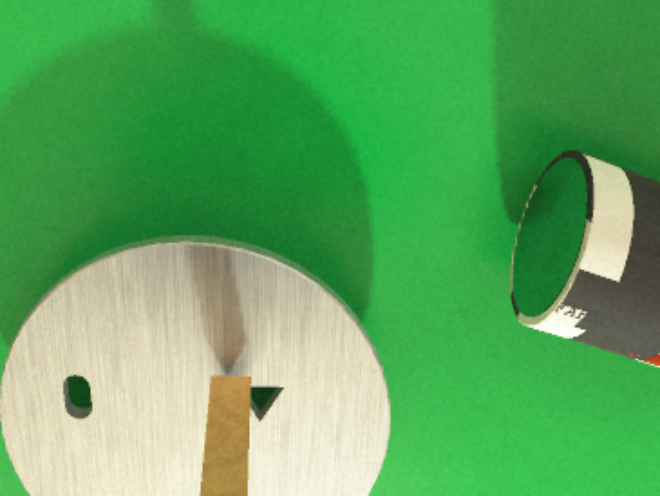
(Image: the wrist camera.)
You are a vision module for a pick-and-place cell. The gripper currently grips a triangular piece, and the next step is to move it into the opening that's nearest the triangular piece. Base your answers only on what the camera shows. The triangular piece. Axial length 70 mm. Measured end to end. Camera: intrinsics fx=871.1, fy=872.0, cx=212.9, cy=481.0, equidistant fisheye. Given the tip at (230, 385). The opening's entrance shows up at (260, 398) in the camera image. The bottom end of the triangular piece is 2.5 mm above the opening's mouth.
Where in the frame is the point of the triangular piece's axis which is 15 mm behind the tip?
(227, 435)
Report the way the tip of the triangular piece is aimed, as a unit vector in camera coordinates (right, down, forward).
[0.05, -0.65, 0.76]
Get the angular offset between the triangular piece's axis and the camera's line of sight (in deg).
34°
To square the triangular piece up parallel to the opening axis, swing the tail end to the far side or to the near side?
Near side
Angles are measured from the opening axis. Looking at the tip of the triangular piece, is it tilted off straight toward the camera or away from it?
Toward
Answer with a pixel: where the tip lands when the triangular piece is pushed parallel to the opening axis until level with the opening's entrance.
(231, 379)
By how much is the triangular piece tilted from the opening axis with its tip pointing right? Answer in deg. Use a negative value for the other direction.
0
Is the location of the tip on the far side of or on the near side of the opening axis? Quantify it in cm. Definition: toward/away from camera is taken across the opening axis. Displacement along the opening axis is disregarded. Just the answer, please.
Near side, 0.39 cm
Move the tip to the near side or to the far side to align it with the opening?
Far side
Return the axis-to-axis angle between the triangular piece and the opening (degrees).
5°
